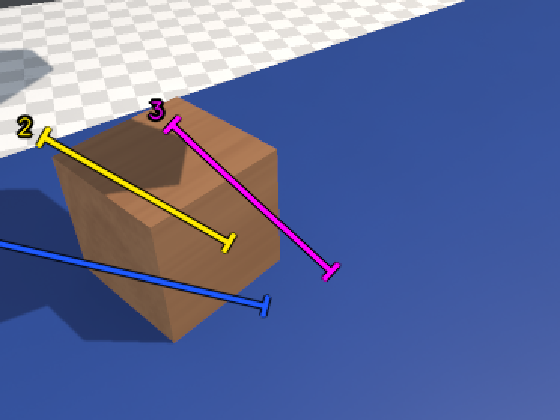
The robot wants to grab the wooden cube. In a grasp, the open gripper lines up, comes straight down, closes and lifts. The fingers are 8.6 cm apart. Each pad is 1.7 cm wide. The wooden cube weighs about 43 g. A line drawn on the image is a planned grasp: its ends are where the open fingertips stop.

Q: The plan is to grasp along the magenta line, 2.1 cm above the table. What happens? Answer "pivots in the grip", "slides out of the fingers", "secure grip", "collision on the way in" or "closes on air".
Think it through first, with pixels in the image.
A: Open fingertips: (171, 125) and (331, 271)
Way in: clear.
The fingers overlap it by 2.0 cm from their tips.
Width at the pads: 4.2 cm
Once gripped, the pads press on it head-on.
Weight: about 43 g
Center of mass: (175, 212), 1.9 cm horizontally from the middle of where it's gripped
The pads can hold that.
Answer: secure grip
